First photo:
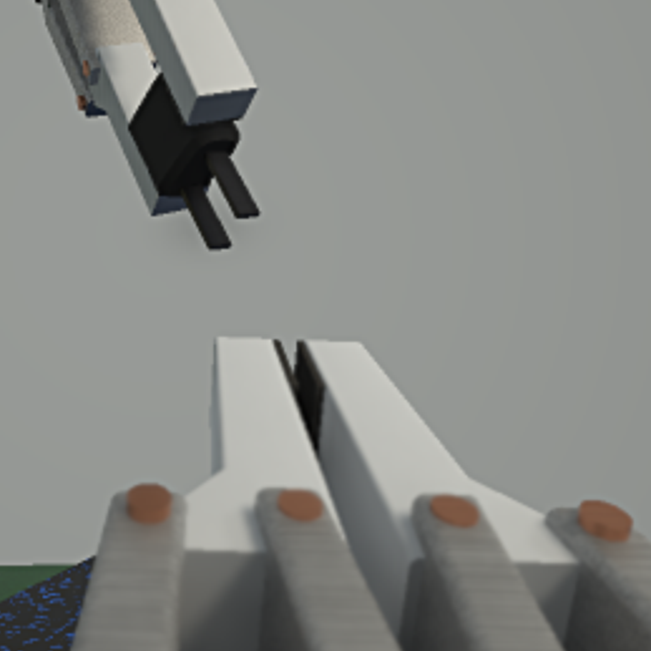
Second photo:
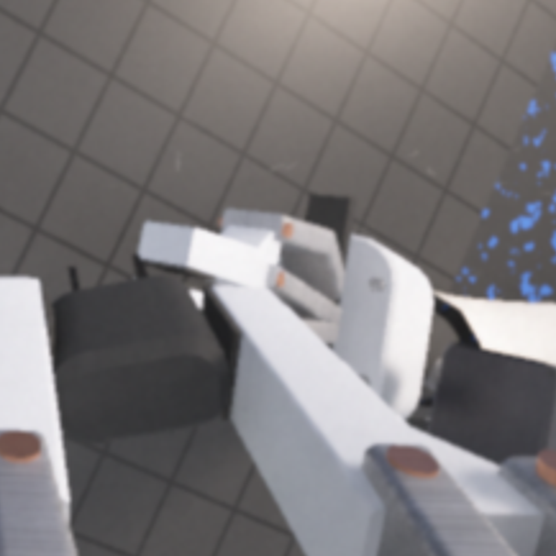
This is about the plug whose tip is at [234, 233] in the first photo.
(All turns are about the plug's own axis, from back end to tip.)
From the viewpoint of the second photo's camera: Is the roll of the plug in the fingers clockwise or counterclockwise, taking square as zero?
counterclockwise
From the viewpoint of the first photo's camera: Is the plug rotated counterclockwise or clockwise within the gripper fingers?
clockwise
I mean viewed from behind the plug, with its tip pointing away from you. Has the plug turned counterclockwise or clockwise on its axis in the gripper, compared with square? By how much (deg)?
15° counterclockwise
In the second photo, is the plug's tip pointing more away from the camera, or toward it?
away
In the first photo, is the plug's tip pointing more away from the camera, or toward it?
toward
